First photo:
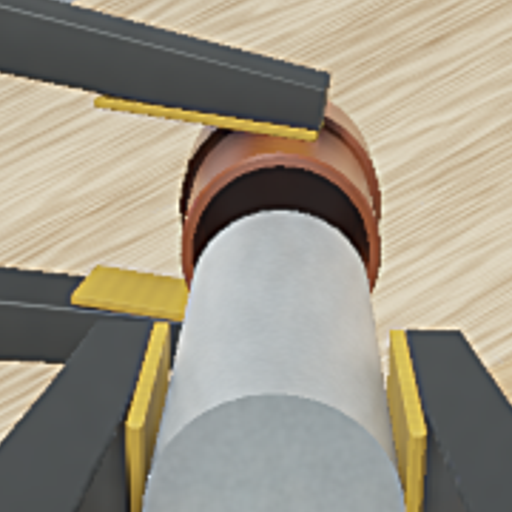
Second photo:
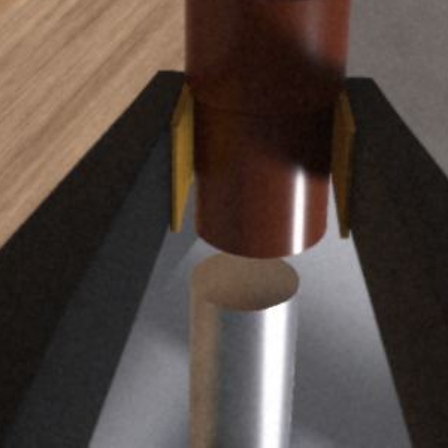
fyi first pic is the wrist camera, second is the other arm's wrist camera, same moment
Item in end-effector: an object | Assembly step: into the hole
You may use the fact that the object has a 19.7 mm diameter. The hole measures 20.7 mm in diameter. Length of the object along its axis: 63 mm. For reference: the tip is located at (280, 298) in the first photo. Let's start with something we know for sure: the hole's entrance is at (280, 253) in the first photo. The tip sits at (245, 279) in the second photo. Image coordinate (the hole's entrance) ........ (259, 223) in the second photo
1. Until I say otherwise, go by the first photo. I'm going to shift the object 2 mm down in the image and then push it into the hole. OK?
No. That move goes the wrong way. Shift the object 2 mm up in the image. Then guide it straight in.

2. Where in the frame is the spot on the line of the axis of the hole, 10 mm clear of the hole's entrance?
(280, 274)

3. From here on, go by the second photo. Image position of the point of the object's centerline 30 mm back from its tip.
(240, 411)

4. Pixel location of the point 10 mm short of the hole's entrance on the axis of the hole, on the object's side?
(258, 272)

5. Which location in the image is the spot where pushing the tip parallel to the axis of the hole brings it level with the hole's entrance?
(247, 222)

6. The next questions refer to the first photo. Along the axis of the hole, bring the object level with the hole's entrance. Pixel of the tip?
(280, 272)
